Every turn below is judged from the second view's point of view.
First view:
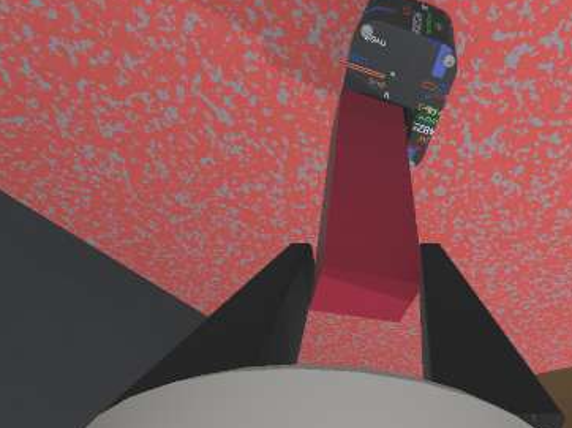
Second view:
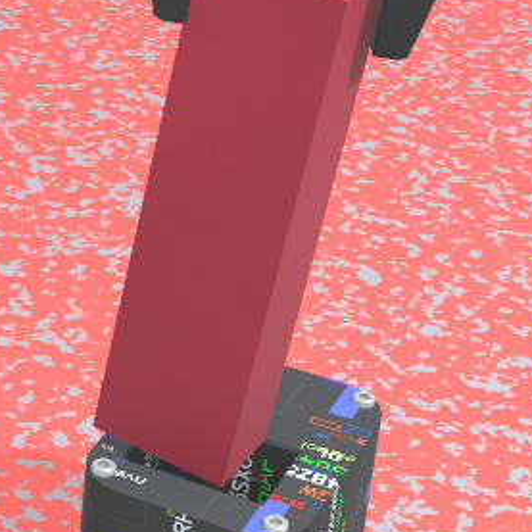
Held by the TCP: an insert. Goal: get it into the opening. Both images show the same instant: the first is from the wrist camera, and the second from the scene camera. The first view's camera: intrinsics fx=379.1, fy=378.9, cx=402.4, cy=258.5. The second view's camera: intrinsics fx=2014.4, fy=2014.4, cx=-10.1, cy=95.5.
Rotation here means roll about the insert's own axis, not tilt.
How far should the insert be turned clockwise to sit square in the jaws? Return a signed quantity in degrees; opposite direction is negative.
-20
